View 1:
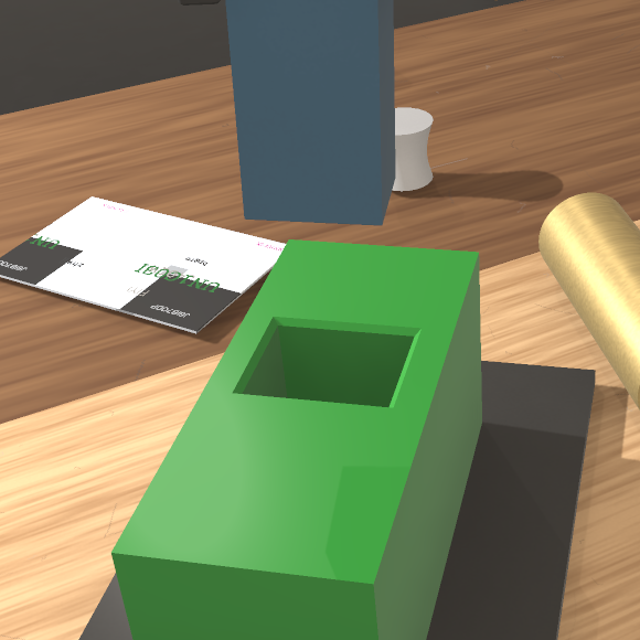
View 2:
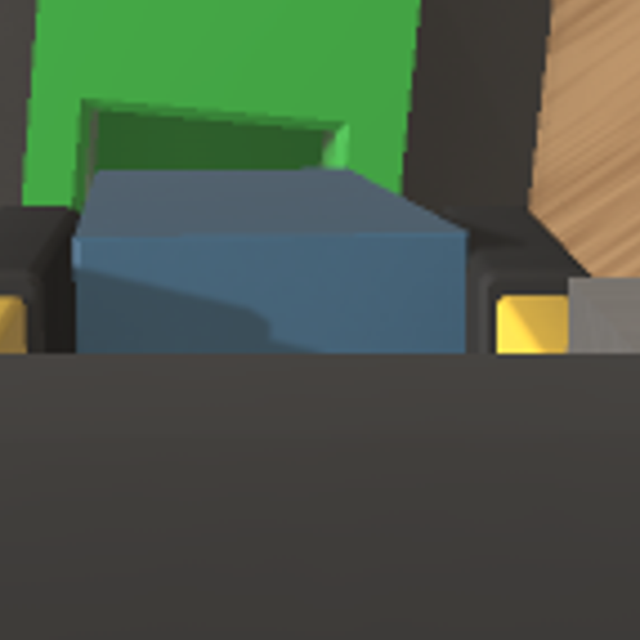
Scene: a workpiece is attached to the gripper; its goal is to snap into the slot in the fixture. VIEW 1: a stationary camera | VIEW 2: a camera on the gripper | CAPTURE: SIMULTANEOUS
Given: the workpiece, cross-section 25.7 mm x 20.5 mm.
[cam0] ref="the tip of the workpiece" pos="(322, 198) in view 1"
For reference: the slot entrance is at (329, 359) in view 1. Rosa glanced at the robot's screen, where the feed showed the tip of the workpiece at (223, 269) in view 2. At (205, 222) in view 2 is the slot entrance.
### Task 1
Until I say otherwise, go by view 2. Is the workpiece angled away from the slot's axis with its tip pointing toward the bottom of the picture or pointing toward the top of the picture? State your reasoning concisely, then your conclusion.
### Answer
Tip at (223, 269)
30 mm back along its center line: (241, 313)
If it were straight, that would be at (228, 326)
The difference has a component of 13.2 px toward the top of the picture
At about 11.57 px/mm, that's 13.2 / 11.57 = 1.1 mm
Its back end leans asin(1.1 / 30) = 2° that way, so its tip points toward the bottom of the picture
Answer: Down

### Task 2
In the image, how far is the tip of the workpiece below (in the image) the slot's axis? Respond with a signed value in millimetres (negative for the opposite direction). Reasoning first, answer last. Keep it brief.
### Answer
Tip at (223, 269), slot at (205, 222)
Gap along the axis ≈ 37.7 mm
Pushed straight in, it lands at (219, 220)
Its miss has a component of 2.4 px toward the top of the picture
Scale that way ≈ 7.99 px/mm
Offset = 2.4 / 7.99 = 0.3 mm
Answer: -0.3

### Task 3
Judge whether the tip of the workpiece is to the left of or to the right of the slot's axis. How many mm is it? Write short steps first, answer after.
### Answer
Tip at (223, 269), slot at (205, 222)
Gap along the axis ≈ 37.7 mm
Pushed straight in, it lands at (219, 220)
Its miss has a component of 13.8 px to the right
Scale that way ≈ 8.06 px/mm
Offset = 13.8 / 8.06 = 1.7 mm
Answer: Right, 1.7 mm

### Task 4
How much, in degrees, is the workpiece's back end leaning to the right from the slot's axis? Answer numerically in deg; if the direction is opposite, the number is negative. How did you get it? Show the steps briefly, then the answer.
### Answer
Tip at (223, 269)
30 mm back along its center line: (241, 313)
If it were straight, that would be at (228, 326)
The difference has a component of 13.2 px to the right
At about 11.76 px/mm, that's 13.2 / 11.76 = 1.1 mm
Its back end leans asin(1.1 / 30) = 2° that way, so its tip points to the left
Answer: 2

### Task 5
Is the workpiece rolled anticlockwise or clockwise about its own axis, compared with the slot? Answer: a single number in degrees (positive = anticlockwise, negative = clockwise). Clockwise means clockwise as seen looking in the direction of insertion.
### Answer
6

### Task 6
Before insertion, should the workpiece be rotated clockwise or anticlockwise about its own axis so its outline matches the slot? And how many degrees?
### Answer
Clockwise, 6 degrees
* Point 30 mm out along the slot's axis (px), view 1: (316, 234)
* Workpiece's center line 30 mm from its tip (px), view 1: (315, 46)
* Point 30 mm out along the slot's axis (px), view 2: (206, 260)
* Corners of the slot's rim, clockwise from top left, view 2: (90, 109), (337, 132), (317, 333), (74, 311)
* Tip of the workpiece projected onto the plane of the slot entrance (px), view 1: (338, 359)

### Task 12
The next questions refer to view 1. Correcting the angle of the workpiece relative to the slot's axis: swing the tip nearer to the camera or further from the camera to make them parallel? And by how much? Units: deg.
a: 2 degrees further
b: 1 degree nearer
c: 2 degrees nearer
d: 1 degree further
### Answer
a

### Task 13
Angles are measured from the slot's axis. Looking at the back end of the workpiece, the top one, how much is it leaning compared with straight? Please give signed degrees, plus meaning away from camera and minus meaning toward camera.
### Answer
+2°

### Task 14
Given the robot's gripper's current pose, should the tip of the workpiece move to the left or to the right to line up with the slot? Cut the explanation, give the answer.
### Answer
Left

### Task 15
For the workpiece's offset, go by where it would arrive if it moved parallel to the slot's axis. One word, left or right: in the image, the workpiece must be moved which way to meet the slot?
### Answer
left
